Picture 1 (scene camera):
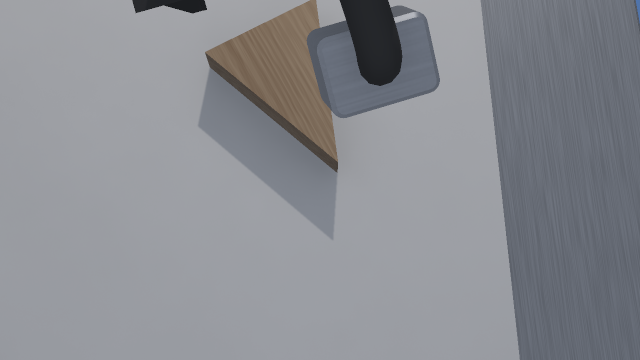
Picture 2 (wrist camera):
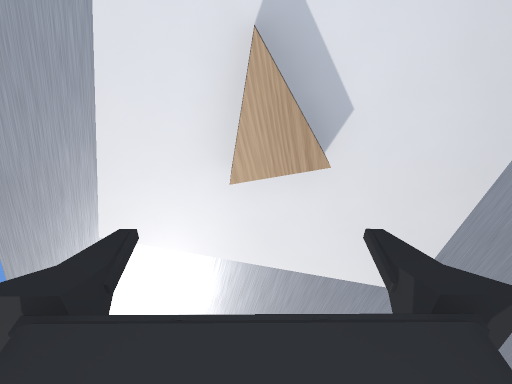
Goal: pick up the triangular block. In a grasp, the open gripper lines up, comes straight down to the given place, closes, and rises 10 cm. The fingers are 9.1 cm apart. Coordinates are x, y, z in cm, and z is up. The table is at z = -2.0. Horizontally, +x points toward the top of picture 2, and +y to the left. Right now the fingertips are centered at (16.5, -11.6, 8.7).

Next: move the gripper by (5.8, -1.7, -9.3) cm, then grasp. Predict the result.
It's held firmly, and lifts cleanly.
